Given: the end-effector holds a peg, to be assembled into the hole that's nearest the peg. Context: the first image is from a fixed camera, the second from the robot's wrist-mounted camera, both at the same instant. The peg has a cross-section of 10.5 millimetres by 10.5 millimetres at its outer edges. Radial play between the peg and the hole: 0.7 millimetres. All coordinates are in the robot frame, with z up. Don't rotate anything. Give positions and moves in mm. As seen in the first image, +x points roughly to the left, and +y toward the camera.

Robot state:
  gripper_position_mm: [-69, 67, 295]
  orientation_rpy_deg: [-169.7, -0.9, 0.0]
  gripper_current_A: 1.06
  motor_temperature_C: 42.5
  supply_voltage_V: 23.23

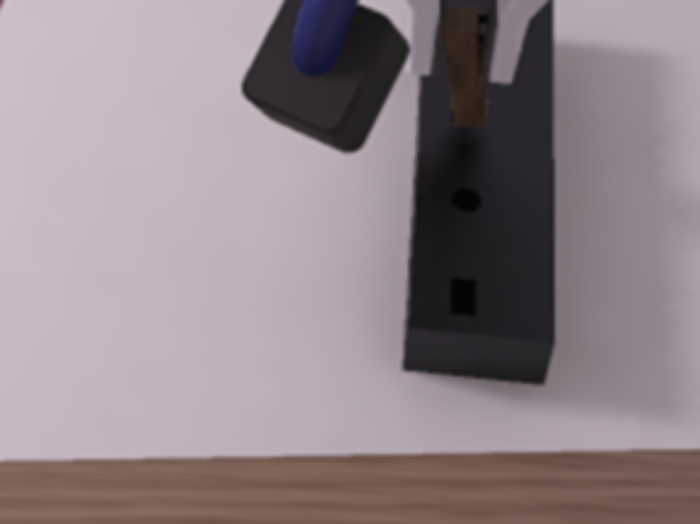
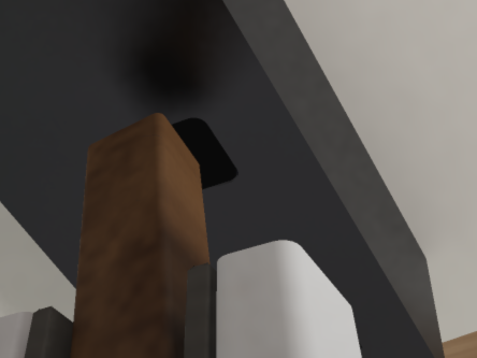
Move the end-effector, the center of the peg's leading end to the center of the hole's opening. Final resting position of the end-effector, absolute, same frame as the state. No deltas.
[-69, 59, 288]
